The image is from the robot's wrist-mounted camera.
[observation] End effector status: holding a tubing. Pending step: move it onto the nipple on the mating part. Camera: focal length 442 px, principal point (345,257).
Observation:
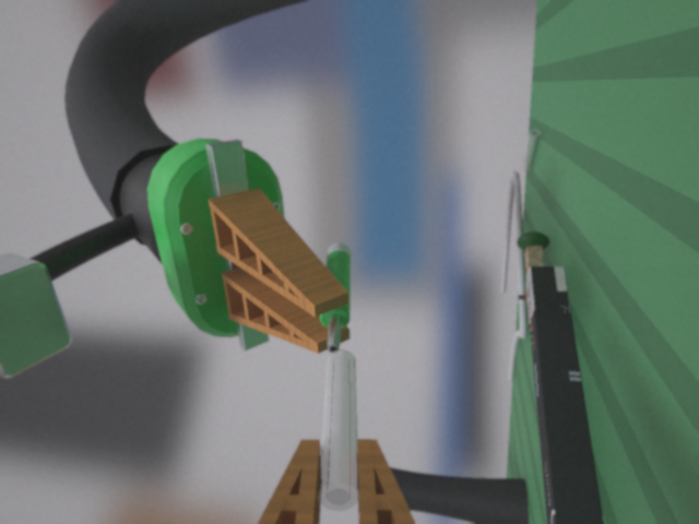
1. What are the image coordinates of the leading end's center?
(341,361)
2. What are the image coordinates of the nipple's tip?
(333,349)
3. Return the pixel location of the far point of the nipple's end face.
(333,353)
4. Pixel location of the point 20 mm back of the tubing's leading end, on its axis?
(340,407)
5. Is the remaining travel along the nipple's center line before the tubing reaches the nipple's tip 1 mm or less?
no
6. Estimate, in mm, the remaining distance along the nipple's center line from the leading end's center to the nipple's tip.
3 mm
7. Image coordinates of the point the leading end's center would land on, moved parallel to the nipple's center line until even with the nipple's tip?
(341,354)
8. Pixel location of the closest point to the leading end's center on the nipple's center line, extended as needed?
(332,355)
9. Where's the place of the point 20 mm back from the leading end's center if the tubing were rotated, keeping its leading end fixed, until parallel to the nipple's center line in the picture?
(339,411)
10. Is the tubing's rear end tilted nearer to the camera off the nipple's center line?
yes
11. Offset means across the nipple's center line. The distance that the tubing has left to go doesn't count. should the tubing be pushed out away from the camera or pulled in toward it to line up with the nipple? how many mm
pulled in toward the camera, 2 mm
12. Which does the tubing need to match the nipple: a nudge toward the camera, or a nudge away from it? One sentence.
It needs a nudge toward the camera.
